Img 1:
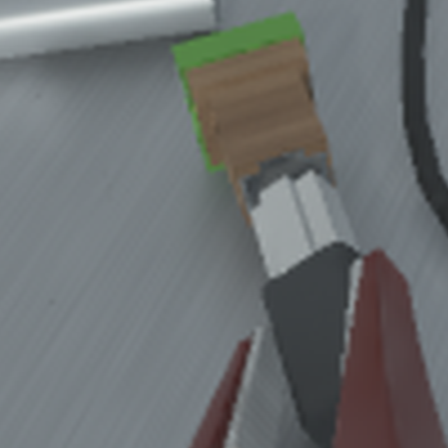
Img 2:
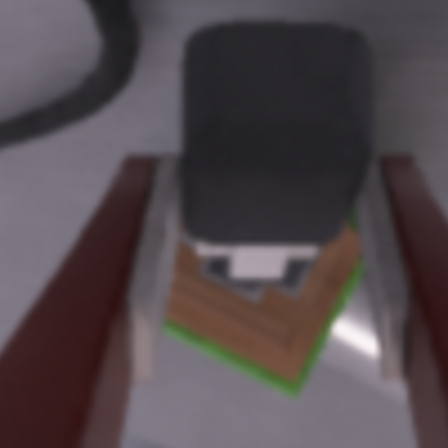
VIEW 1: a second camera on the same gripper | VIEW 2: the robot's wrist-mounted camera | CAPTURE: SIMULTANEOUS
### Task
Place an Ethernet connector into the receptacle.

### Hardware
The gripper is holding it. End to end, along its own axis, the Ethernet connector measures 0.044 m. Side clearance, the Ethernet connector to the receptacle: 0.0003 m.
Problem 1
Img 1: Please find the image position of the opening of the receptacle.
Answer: (286,183)
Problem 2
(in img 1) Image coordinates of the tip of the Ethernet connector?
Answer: (293,199)
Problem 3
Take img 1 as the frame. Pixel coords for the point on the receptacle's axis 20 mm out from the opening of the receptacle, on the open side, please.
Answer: (327,284)
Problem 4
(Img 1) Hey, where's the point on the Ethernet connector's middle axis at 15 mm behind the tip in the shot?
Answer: (319,278)
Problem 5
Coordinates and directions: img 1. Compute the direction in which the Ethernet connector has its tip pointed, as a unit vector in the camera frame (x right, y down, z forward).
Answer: [-0.30, -0.68, 0.67]
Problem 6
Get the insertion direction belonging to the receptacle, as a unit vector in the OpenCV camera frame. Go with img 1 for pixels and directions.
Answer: [-0.35, -0.65, 0.67]
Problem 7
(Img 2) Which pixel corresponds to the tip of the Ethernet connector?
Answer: (256,225)
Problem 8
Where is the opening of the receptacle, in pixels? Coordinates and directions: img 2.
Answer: (256,234)
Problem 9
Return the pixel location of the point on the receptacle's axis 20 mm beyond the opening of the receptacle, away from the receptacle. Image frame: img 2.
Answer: (255,177)
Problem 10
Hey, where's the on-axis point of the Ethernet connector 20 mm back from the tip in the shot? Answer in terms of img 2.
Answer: (266,167)
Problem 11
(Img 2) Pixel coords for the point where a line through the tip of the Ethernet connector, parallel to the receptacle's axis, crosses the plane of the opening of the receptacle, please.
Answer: (256,233)
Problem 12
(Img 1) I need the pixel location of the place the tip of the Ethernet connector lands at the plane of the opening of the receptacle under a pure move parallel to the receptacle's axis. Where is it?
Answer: (286,183)
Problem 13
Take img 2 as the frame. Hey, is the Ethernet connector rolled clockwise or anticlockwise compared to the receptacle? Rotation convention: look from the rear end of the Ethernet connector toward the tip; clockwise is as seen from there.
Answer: anticlockwise
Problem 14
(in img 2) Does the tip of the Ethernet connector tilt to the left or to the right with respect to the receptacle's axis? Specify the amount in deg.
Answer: 3 degrees left
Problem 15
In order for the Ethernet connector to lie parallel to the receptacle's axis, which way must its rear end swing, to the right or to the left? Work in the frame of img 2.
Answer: left
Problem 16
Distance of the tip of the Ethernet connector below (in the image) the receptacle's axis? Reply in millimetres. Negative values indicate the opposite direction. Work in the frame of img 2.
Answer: 0
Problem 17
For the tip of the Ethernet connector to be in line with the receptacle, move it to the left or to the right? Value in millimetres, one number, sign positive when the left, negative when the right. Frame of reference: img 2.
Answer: 0
